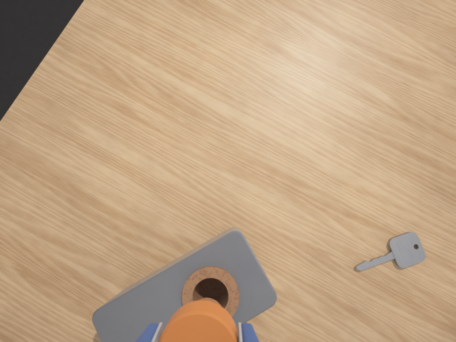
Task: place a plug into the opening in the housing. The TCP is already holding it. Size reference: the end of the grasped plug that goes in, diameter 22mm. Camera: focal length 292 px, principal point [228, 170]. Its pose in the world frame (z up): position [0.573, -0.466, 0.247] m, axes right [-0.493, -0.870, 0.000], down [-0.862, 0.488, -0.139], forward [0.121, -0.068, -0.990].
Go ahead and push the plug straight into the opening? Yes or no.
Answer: Yes. It's lined up and straight, so push it straight in.
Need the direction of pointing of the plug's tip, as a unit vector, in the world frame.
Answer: [-0.01, 0.00, -1.00]
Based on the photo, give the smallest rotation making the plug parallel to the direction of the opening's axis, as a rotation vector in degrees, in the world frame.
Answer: [0, 0, 0]
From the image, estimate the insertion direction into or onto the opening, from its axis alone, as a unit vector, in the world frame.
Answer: [0.00, 0.00, -1.00]
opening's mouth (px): [210, 296]
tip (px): [206, 316]
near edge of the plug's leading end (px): [210, 298]
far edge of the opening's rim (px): [206, 315]
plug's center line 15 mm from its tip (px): [203, 327]
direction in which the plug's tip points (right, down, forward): [0.01, 0.14, 0.99]
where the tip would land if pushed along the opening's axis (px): [210, 296]
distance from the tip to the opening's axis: 0.0 mm
